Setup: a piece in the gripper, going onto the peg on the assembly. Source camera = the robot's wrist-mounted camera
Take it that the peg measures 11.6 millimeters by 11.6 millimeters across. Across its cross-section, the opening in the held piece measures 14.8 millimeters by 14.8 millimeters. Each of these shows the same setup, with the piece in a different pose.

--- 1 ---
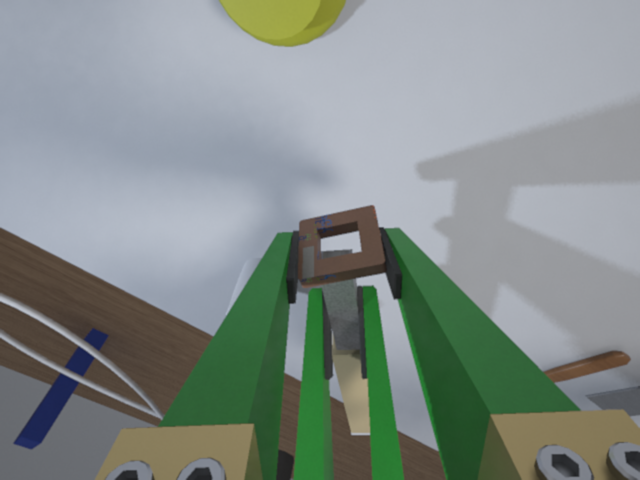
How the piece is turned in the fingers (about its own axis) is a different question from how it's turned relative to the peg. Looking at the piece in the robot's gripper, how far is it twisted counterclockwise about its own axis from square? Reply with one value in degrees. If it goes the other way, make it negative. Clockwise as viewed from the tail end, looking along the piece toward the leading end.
0
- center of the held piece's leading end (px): (341, 249)
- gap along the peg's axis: 0.003 m

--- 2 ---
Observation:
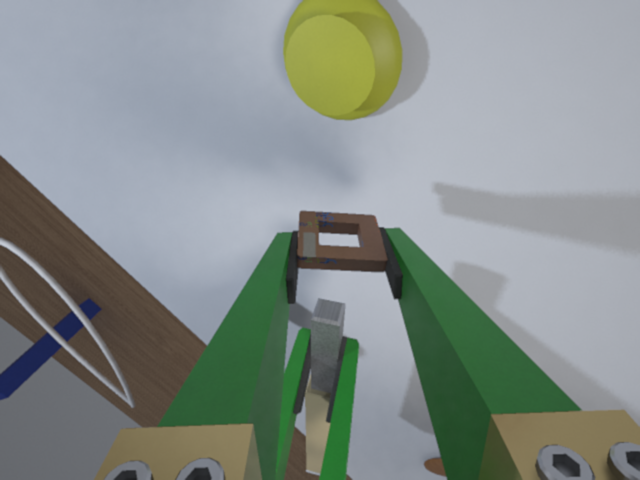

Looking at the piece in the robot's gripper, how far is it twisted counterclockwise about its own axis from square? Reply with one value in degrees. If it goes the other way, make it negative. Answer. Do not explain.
+1
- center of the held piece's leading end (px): (338, 245)
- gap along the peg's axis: 0.031 m

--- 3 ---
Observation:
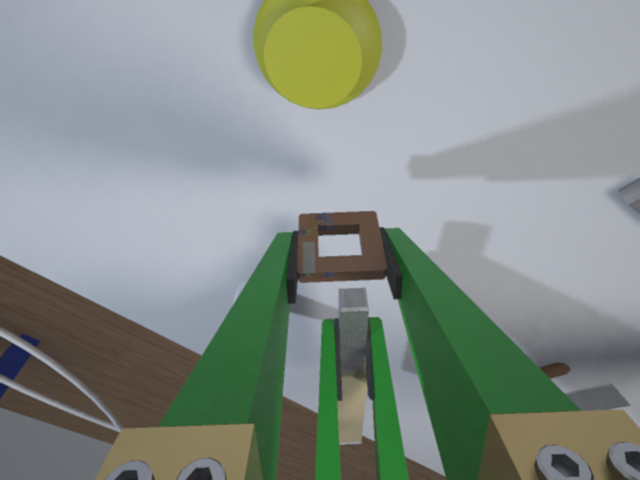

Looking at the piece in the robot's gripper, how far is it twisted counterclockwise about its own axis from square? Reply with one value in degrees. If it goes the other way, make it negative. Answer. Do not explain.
0
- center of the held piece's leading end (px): (339, 249)
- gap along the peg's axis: 0.030 m

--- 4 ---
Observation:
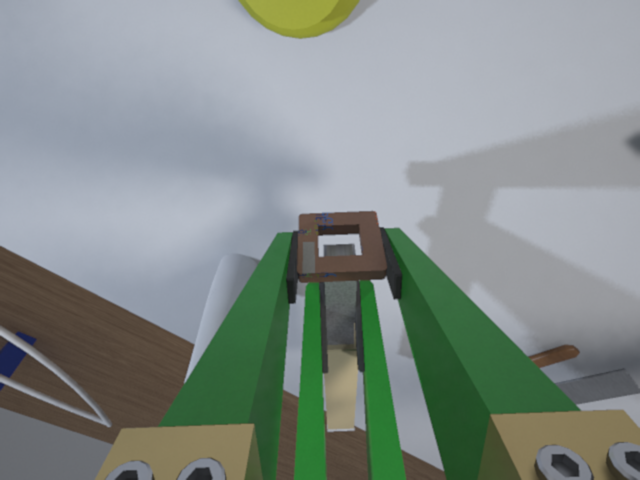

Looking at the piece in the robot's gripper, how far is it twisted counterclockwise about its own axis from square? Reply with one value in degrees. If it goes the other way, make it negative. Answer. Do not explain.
0
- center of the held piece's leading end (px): (339, 249)
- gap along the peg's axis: 0.002 m

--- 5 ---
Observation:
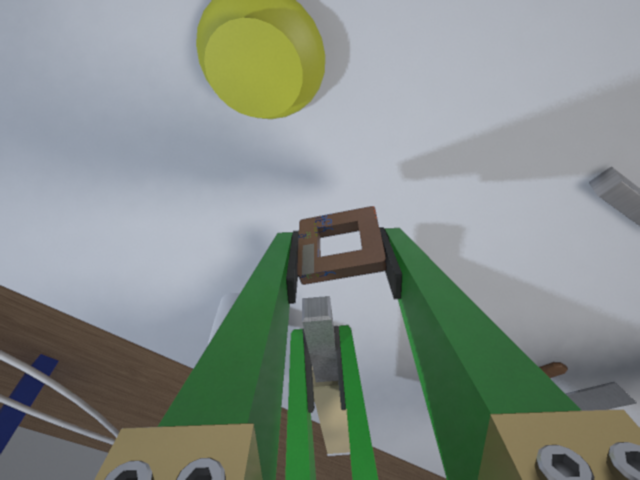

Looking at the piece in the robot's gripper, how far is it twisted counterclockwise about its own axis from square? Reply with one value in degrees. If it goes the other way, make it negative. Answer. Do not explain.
0
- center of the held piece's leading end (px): (341, 248)
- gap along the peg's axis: 0.030 m

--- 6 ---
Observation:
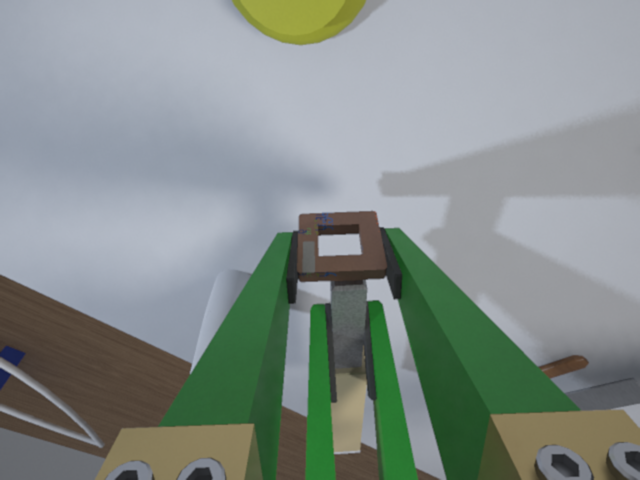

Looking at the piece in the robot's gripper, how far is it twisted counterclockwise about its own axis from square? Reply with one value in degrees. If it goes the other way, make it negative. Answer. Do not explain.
0
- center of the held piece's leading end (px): (339, 249)
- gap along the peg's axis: 0.000 m

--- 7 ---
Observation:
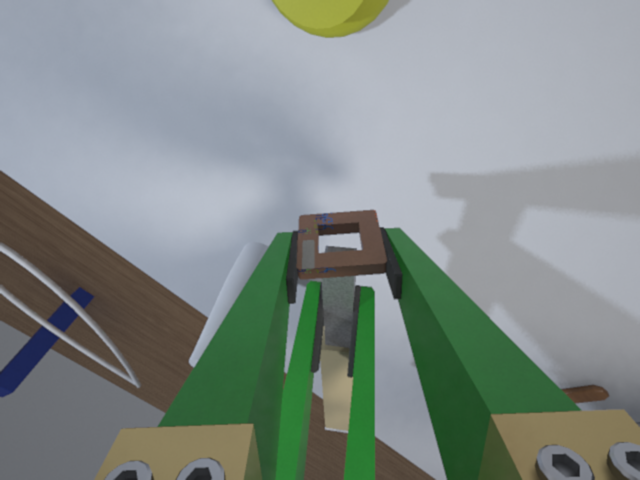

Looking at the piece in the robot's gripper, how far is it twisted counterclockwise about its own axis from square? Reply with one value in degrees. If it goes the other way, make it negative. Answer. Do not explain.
0
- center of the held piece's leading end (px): (340, 248)
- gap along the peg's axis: 0.003 m

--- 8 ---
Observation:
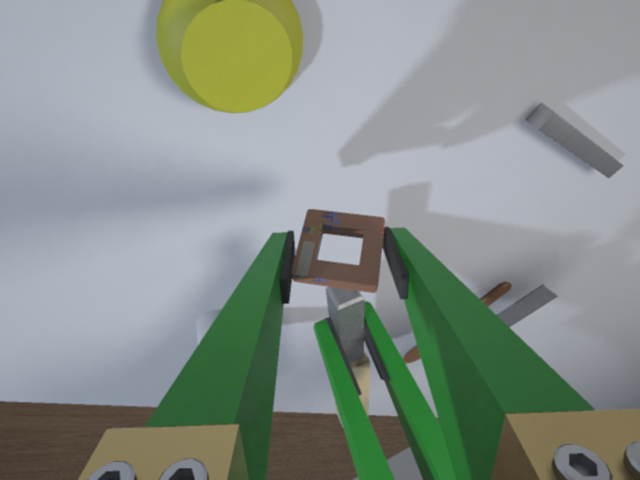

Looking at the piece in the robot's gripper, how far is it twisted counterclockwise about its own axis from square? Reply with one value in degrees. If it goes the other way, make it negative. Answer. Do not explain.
-12
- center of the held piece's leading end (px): (340, 252)
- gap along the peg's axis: 0.023 m
